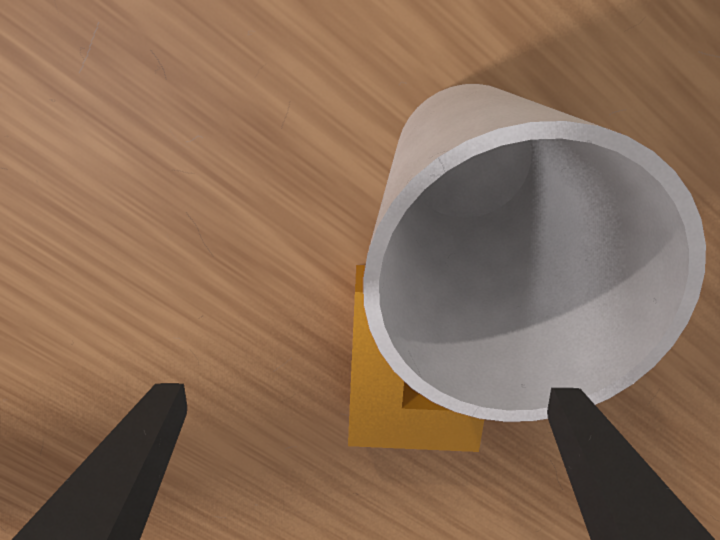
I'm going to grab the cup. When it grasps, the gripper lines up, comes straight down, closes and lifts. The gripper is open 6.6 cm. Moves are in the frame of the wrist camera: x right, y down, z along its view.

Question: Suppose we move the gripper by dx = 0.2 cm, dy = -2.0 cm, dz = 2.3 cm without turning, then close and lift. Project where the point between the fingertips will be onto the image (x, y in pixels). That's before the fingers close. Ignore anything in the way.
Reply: (373, 285)

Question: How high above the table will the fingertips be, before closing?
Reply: 10.6 cm

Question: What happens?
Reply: The fingers miss it, and close on air.

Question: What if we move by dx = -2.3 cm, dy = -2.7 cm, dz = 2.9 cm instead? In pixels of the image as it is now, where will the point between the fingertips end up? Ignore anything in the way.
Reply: (265, 252)

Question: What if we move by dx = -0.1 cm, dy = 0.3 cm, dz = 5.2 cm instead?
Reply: (359, 370)

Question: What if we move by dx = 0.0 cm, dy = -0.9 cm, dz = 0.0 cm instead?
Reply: (366, 347)

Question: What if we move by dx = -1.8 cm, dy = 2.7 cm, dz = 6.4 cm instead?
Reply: (300, 447)
